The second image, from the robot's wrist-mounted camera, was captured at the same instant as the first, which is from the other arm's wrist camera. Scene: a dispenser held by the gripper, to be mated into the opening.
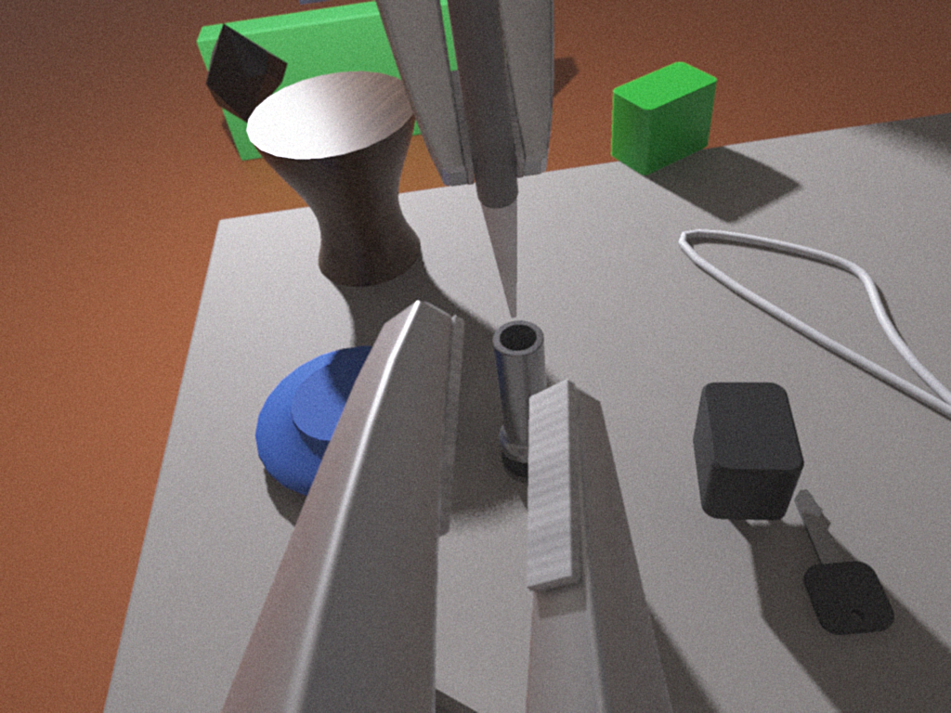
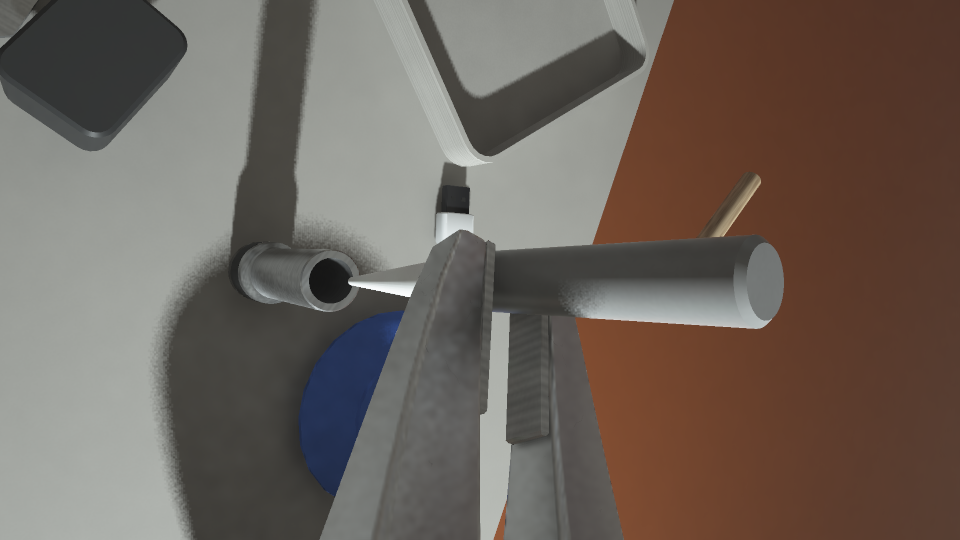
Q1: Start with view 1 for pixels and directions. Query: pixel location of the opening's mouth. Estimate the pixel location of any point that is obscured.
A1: (518, 337)

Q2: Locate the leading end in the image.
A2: (513, 315)

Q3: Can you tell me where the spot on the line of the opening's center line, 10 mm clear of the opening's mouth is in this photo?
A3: (516, 315)

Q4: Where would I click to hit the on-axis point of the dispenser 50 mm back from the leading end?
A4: (497, 191)

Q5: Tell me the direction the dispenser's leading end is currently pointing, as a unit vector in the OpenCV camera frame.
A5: [0.13, 0.63, 0.77]

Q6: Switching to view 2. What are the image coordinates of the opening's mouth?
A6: (331, 280)

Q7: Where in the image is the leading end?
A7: (351, 281)

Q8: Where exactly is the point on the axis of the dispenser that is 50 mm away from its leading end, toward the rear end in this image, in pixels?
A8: (470, 281)

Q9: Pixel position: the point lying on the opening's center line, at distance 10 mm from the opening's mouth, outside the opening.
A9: (346, 282)

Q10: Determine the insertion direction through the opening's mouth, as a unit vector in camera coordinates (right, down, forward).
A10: [-0.59, -0.02, 0.81]

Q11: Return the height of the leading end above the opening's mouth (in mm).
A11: 11 mm

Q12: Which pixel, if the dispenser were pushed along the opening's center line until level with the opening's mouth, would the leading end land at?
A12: (335, 279)

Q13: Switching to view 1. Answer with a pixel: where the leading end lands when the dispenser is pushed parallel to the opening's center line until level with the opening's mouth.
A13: (515, 339)

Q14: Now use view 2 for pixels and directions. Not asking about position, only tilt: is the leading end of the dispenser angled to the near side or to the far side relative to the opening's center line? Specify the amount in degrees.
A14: Near side, 2.7°

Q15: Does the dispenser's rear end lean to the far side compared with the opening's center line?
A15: Yes

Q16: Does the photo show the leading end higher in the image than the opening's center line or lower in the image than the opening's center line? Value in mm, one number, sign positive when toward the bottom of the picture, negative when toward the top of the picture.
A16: -1

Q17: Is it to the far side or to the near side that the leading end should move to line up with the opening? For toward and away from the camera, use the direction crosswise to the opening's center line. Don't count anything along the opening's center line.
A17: Near side

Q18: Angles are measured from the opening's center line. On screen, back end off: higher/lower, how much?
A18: Higher, 3.2°

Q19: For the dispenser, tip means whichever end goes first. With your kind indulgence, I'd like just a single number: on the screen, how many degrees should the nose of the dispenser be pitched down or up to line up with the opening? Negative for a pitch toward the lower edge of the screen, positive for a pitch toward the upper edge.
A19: +3.2°
